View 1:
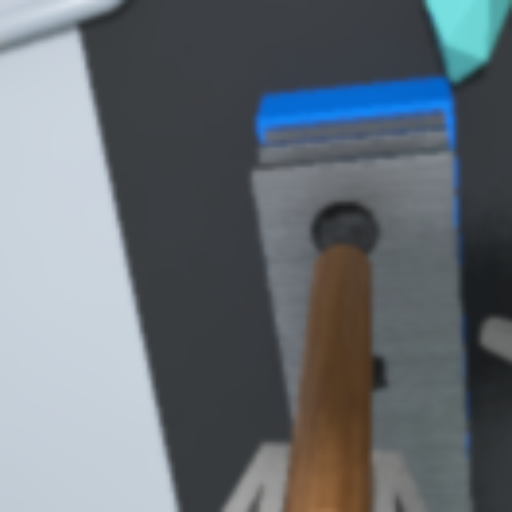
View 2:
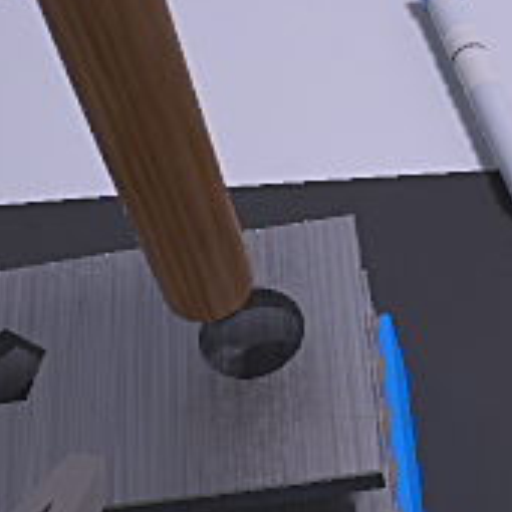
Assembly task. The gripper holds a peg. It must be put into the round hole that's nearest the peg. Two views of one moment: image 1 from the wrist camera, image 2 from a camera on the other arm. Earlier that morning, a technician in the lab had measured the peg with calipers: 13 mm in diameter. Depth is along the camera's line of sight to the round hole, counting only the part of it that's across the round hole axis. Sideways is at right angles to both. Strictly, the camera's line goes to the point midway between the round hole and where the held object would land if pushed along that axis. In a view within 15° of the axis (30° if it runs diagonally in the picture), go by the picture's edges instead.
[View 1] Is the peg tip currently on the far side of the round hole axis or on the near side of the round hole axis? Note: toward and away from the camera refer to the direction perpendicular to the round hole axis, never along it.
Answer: far side
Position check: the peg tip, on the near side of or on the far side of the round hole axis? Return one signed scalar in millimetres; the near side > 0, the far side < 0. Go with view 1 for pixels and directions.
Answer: -3.5
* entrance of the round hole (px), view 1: (345, 232)
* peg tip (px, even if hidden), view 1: (342, 269)
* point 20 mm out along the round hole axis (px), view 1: (342, 273)
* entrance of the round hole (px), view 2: (251, 332)
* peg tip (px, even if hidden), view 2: (209, 287)
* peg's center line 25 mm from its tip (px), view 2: (165, 171)
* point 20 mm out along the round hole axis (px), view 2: (220, 250)
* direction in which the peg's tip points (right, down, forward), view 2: [0.10, 0.56, 0.82]
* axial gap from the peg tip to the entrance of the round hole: 11.6 mm
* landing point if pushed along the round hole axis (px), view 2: (228, 333)
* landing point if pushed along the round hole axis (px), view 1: (344, 246)
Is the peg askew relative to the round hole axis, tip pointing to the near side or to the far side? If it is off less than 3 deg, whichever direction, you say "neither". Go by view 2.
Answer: neither
